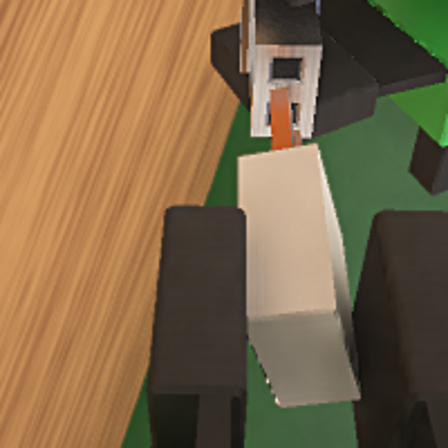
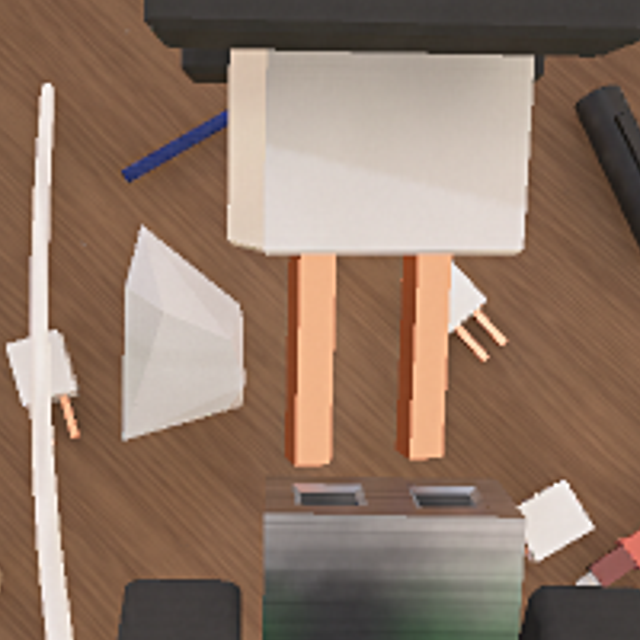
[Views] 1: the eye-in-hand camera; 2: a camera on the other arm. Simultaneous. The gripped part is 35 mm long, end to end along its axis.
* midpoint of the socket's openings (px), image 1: [284, 93]
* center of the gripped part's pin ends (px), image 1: [286, 116]
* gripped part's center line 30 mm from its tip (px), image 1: [301, 318]
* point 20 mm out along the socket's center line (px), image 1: [293, 209]
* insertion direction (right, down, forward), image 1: [0.02, -0.61, 0.79]
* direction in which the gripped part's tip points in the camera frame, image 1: [0.02, -0.61, 0.79]
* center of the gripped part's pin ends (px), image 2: [363, 457]
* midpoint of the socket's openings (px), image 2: [388, 495]
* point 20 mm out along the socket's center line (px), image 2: [399, 197]
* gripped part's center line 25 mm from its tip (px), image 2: [377, 73]
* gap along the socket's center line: 3 mm
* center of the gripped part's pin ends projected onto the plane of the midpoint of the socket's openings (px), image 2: [362, 495]
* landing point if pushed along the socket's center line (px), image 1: [285, 103]
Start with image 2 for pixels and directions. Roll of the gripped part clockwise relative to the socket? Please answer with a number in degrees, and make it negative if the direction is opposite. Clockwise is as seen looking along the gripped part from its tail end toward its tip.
-16
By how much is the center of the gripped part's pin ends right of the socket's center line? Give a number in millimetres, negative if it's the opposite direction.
-2
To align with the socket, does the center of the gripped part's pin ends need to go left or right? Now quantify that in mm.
right, 2 mm
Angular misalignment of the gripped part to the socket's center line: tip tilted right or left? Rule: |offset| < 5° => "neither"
neither
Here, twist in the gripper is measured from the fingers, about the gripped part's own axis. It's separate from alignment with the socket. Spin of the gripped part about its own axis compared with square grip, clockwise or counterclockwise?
counterclockwise
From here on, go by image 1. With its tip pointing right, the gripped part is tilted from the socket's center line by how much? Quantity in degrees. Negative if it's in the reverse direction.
0
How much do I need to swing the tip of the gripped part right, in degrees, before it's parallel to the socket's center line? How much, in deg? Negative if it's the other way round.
0
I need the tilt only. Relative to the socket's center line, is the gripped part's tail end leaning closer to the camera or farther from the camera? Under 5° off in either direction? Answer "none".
none
